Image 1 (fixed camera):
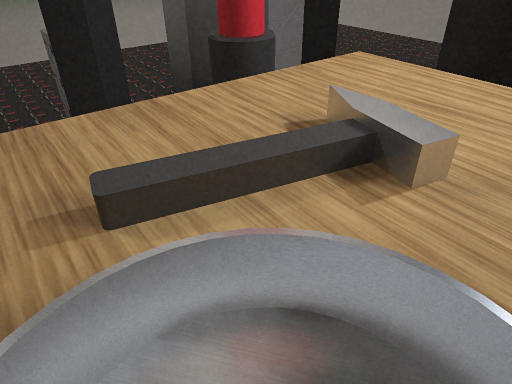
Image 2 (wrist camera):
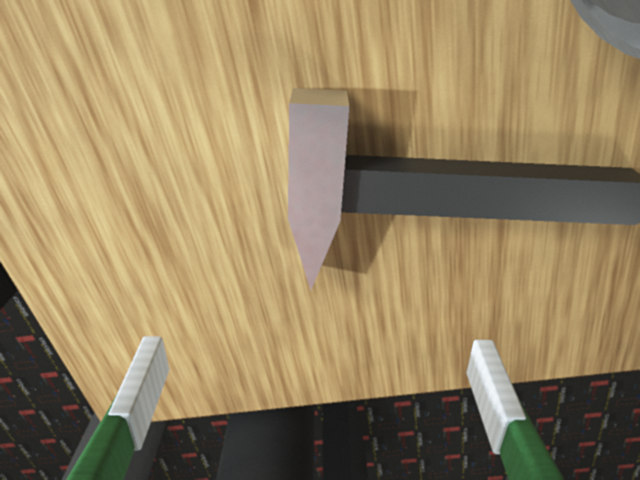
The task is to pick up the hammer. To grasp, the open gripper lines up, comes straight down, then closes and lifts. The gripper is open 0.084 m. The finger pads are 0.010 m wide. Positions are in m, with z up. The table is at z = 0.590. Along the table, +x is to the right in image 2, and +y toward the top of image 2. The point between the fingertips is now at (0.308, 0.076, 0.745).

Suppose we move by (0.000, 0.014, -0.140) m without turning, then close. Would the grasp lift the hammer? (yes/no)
yes
